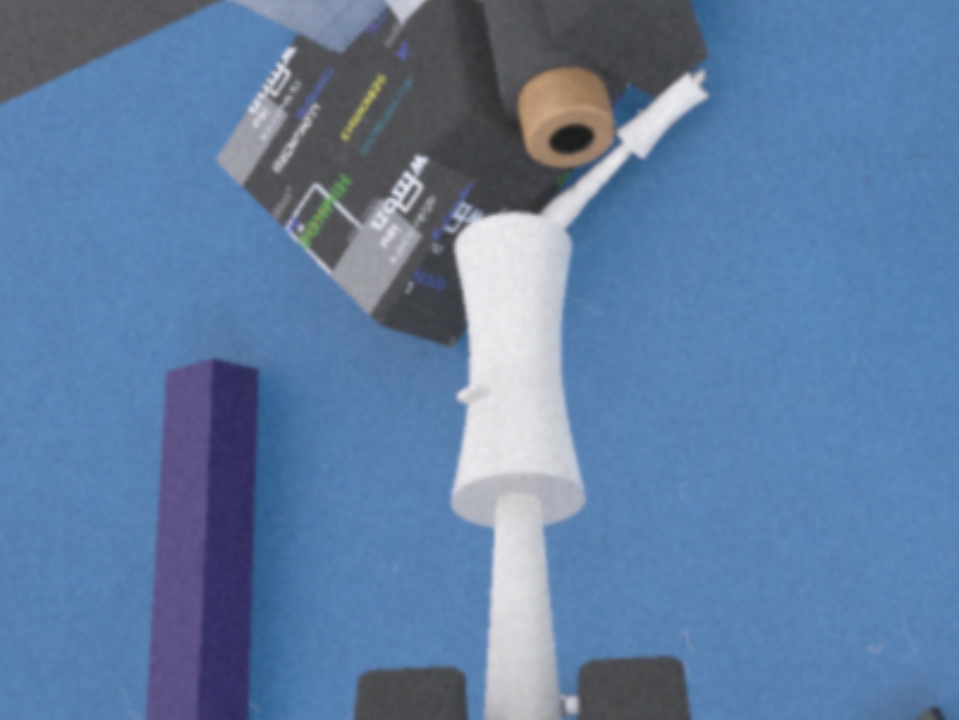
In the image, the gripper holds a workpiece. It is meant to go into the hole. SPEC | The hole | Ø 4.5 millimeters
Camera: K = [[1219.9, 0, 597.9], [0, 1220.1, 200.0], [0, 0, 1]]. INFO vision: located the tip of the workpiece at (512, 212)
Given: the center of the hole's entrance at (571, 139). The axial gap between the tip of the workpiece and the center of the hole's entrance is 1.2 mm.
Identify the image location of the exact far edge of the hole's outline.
(574, 153)

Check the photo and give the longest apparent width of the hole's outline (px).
45 px

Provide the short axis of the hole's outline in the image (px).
29 px

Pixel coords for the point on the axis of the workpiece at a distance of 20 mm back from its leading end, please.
(516, 381)

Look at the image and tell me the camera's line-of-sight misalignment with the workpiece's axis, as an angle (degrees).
53°

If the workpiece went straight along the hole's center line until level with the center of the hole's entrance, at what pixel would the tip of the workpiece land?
(511, 203)

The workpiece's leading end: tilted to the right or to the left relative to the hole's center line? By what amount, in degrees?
Right, 7°

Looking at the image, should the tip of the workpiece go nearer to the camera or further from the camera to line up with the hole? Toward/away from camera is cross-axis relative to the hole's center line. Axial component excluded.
Nearer
